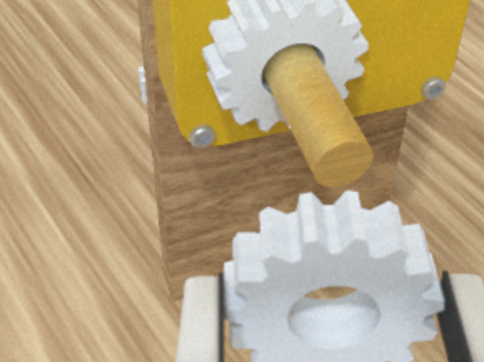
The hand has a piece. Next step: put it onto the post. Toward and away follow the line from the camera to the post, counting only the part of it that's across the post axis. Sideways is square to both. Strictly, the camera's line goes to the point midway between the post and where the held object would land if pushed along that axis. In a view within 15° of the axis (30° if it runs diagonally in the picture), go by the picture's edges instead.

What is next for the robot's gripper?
Tilt the piece's tail end 11.9° right and 13.6° farther from the camera, pivoting on its leading end. Move the piece 11.0 mm right and 10.3 mm farther from the camera. Then guide it straight on.
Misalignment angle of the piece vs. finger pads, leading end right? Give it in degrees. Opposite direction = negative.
0.0
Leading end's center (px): (327, 269)
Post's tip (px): (343, 164)
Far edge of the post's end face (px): (351, 181)
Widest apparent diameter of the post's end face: 63 px
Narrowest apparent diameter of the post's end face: 39 px
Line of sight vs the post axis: 51.4°
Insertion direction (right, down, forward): [-0.29, -0.71, 0.64]
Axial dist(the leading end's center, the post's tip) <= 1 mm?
No
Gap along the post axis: 26.6 mm
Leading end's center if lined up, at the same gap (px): (400, 270)
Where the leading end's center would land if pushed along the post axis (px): (275, 159)
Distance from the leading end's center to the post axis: 15.1 mm
